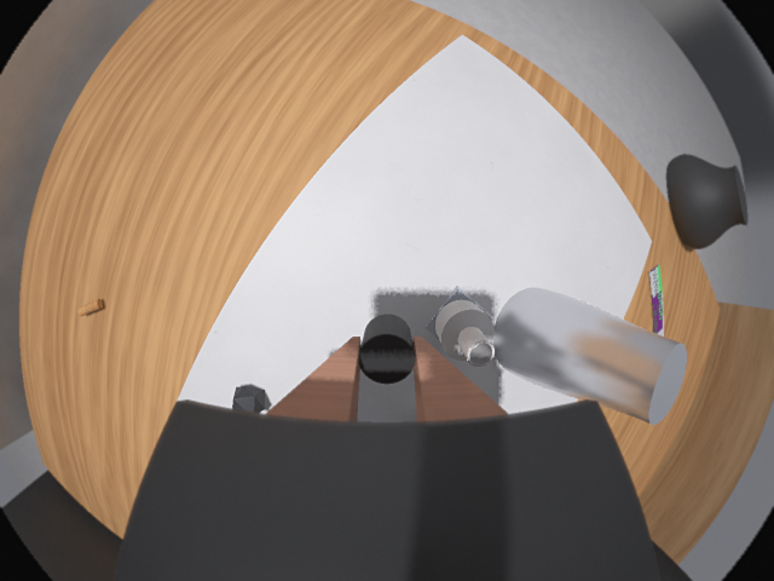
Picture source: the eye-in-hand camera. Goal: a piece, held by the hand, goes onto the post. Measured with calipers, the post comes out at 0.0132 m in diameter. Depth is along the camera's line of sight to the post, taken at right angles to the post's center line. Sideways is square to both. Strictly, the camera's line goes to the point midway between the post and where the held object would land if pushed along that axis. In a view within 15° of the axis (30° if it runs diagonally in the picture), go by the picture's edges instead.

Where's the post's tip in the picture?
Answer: [481, 354]
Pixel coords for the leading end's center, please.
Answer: [387, 336]
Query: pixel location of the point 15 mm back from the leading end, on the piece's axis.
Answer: [387, 352]
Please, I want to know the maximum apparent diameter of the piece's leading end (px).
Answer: 47
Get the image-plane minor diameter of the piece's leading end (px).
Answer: 43
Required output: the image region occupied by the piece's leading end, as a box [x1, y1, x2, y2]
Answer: [364, 313, 411, 357]
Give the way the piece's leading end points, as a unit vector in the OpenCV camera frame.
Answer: [0.02, -0.23, 0.97]
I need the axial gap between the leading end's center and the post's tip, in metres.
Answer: 0.0003
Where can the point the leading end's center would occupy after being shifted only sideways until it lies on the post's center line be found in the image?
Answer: [481, 354]
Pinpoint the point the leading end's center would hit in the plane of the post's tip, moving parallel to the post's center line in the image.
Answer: [387, 335]
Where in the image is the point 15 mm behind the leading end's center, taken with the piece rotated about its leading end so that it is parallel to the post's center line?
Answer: [387, 352]
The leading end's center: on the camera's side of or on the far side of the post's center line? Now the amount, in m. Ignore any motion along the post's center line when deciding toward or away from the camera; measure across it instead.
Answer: 0.0254 m to the camera's side
